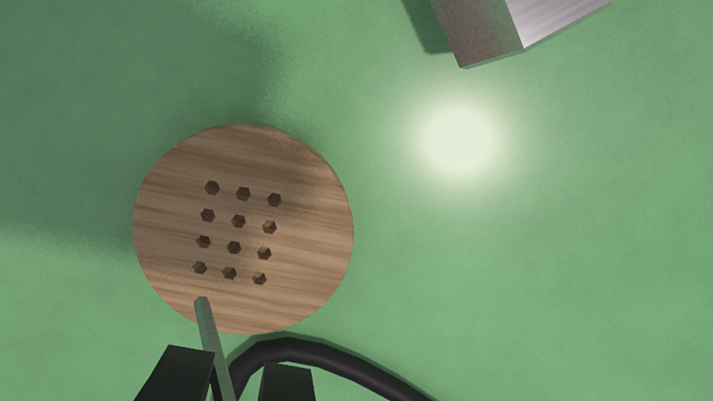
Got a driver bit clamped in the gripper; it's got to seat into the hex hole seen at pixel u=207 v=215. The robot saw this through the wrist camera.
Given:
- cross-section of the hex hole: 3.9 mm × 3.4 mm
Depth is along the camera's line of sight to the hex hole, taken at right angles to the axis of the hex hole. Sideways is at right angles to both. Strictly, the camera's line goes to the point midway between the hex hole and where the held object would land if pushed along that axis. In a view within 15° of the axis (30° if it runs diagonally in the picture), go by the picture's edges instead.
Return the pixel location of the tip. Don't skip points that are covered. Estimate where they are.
[201, 302]

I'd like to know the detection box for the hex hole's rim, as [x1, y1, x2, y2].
[200, 208, 215, 222]

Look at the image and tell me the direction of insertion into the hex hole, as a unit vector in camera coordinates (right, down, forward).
[0.00, -0.33, 0.94]

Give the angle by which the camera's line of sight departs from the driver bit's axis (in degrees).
27

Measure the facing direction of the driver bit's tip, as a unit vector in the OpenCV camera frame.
[-0.27, -0.32, 0.91]

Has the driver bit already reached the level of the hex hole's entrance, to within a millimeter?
no

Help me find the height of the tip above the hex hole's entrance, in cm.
4.09

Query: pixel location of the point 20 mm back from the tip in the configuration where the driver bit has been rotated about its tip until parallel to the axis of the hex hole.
[179, 361]

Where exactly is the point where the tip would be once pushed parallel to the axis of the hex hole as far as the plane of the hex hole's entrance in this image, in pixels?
[228, 231]

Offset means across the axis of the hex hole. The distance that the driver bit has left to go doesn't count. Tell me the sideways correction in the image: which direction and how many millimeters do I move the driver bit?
Left, 6.3 mm

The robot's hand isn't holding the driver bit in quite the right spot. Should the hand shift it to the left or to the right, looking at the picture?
It should shift it to the left.

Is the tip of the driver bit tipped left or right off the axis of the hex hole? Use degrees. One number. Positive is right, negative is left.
-14

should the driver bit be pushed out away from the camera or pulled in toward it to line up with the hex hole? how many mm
pulled in toward the camera, 1.6 mm

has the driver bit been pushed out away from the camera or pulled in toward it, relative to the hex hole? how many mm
pushed out away from the camera, 1.6 mm
